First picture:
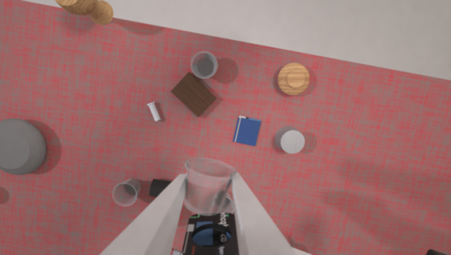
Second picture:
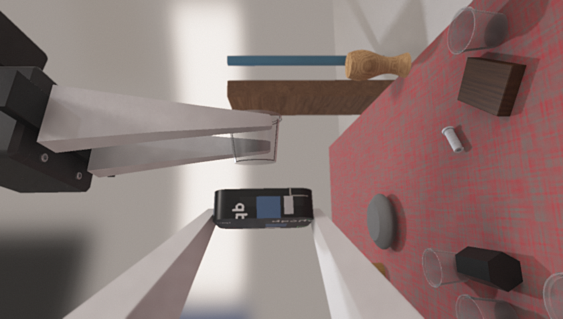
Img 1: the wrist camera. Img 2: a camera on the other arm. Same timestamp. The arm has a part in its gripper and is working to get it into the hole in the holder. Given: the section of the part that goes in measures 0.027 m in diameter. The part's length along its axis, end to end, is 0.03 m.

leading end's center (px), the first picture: (202, 205)
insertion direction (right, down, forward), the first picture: [0.02, 0.99, 0.14]
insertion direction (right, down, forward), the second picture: [0.03, 0.93, -0.36]
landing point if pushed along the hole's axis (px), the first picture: (204, 235)
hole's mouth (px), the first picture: (211, 234)
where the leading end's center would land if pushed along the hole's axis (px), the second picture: (255, 199)
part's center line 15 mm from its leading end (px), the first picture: (207, 185)
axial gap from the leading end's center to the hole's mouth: 0.0240 m
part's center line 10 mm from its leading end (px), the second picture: (254, 147)

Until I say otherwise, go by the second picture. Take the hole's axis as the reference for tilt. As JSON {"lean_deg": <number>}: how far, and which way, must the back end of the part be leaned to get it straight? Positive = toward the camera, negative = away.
{"lean_deg": -13.2}

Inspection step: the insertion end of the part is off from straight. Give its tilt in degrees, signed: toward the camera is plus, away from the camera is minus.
-13.2°

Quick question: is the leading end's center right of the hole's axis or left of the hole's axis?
left

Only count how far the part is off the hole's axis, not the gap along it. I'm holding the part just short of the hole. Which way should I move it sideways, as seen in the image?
Right.
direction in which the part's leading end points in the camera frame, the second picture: [0.04, 0.99, -0.14]
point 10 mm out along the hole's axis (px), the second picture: (257, 181)
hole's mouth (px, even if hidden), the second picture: (257, 197)

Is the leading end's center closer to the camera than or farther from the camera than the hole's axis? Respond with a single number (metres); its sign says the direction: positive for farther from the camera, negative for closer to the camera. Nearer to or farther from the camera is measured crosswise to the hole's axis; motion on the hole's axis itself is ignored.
+0.0057

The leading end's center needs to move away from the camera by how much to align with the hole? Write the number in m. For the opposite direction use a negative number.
-0.0057
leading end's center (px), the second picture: (255, 162)
